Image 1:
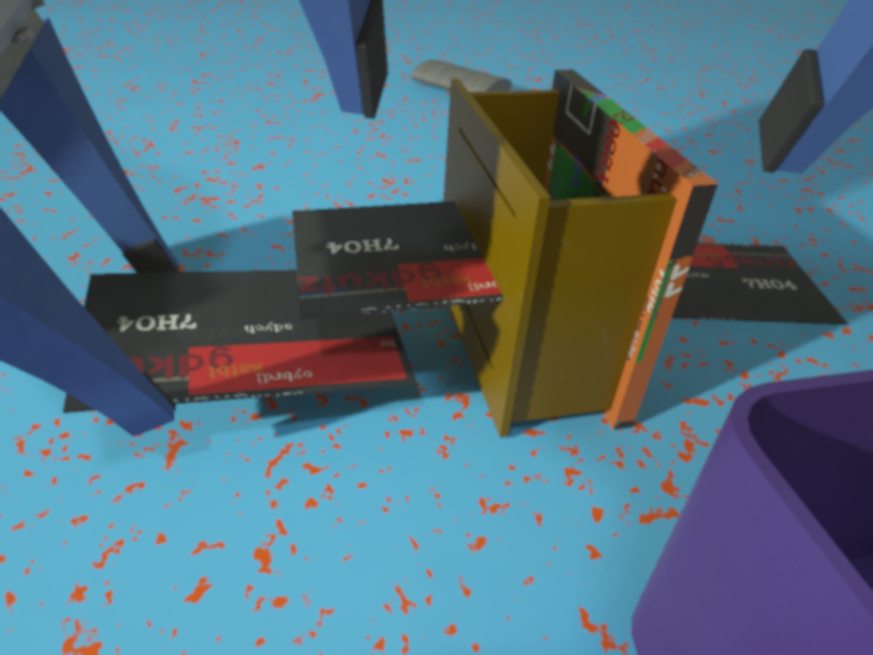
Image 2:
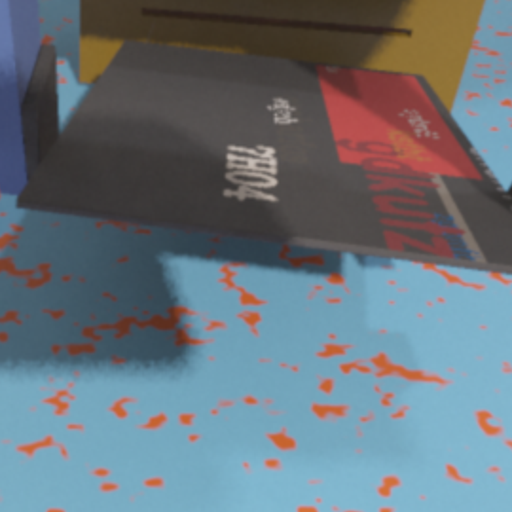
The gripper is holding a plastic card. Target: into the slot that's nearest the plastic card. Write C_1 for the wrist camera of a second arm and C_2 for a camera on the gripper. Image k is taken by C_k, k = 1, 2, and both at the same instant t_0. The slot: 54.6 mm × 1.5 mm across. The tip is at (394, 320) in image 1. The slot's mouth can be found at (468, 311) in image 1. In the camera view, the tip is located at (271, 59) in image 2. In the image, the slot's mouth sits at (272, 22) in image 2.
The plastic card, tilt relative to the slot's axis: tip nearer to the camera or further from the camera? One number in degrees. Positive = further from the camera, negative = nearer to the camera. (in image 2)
+7.4
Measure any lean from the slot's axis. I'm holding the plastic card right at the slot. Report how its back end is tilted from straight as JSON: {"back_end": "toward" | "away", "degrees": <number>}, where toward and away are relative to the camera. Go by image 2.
{"back_end": "toward", "degrees": 7.4}
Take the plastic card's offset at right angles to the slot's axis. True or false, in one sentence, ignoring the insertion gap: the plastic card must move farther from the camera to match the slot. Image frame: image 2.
True, it must move farther from the camera.
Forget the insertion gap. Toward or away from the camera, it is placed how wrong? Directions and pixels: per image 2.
Too much toward the camera
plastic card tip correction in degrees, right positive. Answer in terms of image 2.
3.4
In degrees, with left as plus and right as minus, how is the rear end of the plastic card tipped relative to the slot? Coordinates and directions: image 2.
-3.4°
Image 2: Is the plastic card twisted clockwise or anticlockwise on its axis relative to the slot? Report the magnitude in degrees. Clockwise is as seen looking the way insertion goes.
2.6° clockwise
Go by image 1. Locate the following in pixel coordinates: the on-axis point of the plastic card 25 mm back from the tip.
(312, 324)
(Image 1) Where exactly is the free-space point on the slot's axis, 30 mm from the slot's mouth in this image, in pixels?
(374, 320)
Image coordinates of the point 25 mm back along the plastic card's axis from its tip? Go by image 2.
(273, 92)
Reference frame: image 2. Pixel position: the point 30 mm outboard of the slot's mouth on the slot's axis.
(259, 72)
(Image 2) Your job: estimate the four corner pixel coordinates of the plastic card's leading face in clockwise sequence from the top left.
(132, 40), (415, 73), (413, 79), (132, 46)
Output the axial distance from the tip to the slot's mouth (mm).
24
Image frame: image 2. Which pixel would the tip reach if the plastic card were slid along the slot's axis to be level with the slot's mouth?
(281, 20)
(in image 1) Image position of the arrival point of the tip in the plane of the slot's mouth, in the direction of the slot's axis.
(470, 313)
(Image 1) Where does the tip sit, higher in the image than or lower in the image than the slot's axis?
Lower
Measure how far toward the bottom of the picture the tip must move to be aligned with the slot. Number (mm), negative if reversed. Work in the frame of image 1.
-1
